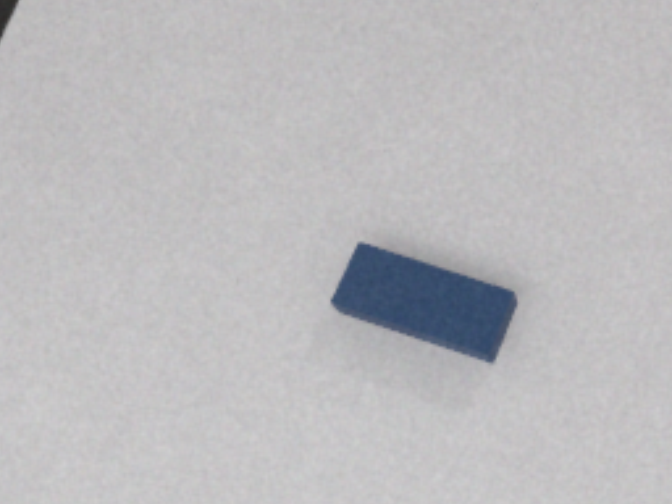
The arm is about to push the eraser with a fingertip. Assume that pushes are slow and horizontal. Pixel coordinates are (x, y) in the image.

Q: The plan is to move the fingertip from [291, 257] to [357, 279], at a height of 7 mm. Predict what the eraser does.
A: It slides along with almost no turn.
